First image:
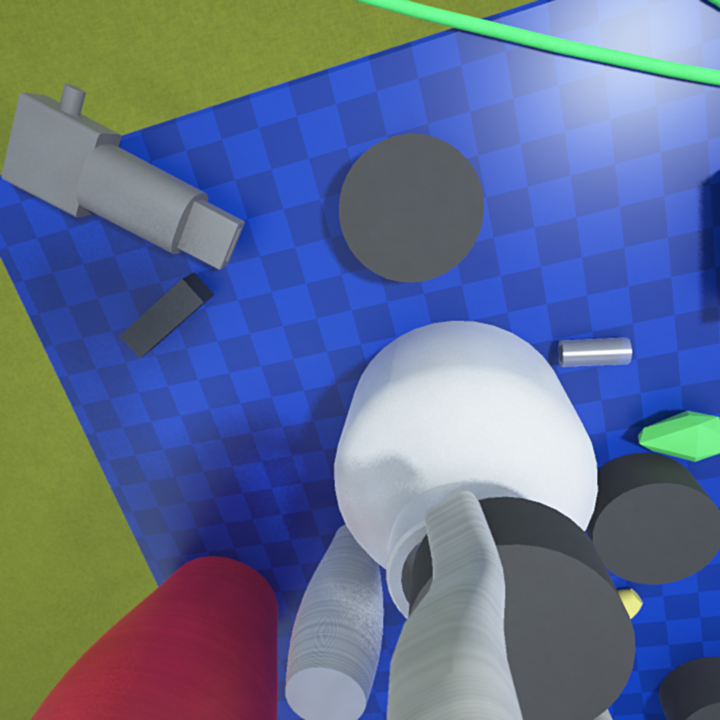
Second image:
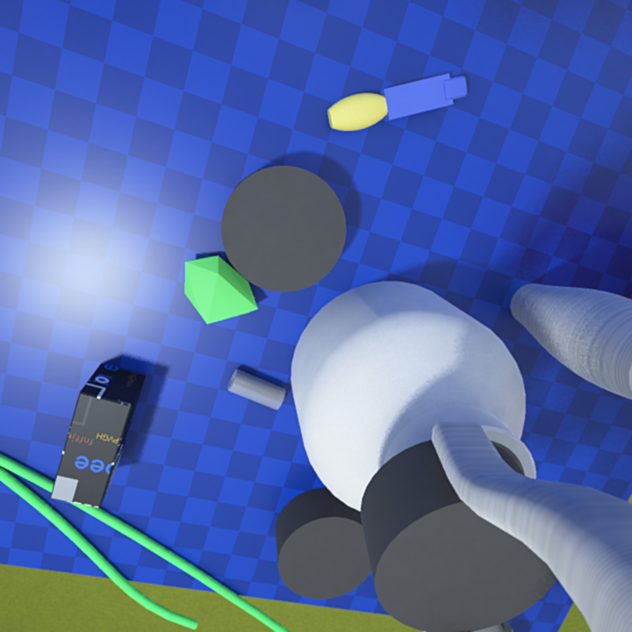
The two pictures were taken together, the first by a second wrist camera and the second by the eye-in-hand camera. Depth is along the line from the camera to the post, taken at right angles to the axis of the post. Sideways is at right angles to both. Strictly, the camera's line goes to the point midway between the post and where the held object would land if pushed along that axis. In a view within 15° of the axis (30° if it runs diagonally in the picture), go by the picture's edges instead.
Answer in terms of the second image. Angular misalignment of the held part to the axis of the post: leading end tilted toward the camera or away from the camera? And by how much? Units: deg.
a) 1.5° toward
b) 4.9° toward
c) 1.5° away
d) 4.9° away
b
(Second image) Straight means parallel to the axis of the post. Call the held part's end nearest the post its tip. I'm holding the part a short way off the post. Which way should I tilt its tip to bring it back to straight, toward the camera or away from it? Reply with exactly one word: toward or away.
away
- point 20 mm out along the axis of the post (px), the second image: (499, 539)
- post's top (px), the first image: (470, 583)
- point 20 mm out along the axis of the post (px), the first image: (475, 642)
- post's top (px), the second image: (467, 493)
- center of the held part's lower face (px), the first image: (505, 583)
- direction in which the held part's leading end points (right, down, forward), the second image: [-0.08, -0.41, 0.91]
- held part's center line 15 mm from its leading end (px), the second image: (459, 544)
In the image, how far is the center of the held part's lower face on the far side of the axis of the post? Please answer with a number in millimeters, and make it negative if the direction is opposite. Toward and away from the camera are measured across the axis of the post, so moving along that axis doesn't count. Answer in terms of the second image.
-6.0
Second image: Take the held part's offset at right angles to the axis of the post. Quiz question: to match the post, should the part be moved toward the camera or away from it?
Away from it
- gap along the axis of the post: 3.9 mm
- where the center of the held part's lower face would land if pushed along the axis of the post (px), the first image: (504, 572)
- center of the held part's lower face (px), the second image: (442, 502)
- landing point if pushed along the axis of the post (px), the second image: (437, 494)
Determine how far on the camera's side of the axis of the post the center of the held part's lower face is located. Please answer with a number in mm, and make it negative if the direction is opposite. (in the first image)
3.1
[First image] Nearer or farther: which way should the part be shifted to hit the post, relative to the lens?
Farther
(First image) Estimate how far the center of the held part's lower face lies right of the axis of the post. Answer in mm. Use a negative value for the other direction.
9.6
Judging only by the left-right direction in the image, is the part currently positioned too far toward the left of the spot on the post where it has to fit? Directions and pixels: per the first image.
No
